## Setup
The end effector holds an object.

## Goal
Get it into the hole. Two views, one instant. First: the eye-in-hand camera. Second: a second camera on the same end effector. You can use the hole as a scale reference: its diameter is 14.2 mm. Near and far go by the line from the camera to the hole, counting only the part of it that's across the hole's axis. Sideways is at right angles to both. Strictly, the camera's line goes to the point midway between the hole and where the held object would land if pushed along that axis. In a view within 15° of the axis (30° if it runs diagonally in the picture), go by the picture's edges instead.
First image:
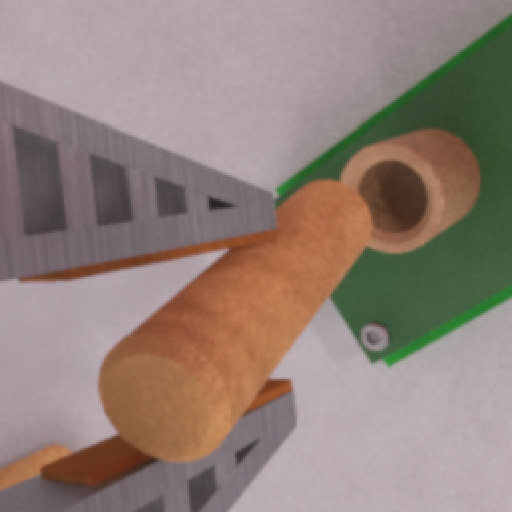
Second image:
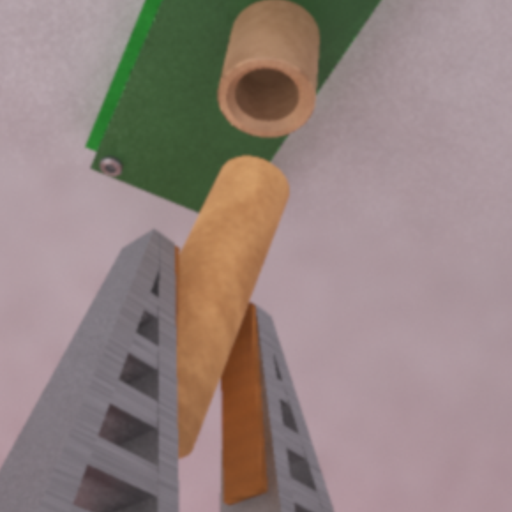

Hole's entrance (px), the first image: [388, 198]
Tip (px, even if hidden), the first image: [332, 219]
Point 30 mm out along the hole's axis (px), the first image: [315, 233]
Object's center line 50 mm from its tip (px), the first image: [188, 372]
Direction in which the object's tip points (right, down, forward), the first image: [0.23, -0.29, 0.93]
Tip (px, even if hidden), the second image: [256, 180]
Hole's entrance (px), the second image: [266, 100]
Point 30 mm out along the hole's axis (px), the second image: [252, 194]
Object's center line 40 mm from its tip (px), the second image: [184, 343]
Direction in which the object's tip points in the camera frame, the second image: [0.33, -0.63, 0.70]
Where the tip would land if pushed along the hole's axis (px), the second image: [267, 104]
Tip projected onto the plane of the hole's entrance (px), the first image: [390, 192]
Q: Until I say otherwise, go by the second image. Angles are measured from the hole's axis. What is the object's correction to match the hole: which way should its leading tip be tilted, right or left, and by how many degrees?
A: Left, 11 degrees
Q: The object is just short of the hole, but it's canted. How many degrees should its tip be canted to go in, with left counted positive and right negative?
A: +11°
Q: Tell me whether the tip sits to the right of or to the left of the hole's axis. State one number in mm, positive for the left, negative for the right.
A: -0.4
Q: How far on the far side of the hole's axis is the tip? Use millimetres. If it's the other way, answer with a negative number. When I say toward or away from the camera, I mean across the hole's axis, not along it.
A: 1.1
